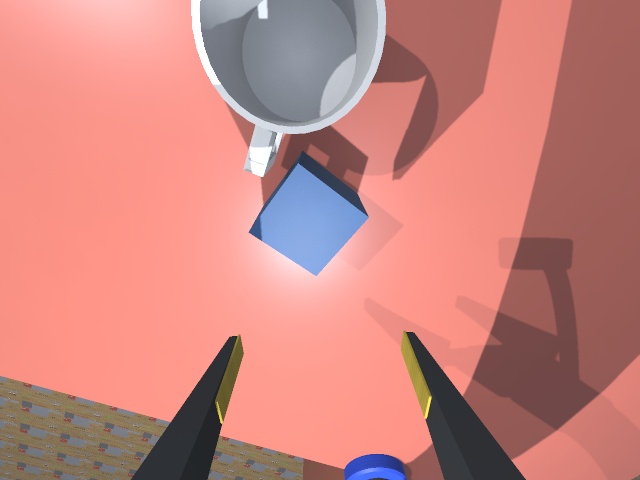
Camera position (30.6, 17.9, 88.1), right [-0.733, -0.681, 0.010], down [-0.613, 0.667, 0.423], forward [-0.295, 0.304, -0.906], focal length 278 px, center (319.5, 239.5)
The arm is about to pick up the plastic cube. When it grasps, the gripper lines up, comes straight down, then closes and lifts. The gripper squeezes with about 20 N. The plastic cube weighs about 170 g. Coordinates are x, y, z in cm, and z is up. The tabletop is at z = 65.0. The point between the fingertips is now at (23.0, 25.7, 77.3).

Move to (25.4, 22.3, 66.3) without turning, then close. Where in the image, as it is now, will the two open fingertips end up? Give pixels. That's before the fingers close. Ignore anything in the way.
(275, 202) and (377, 200)

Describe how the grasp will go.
A finger hits the plastic cube on the way in.
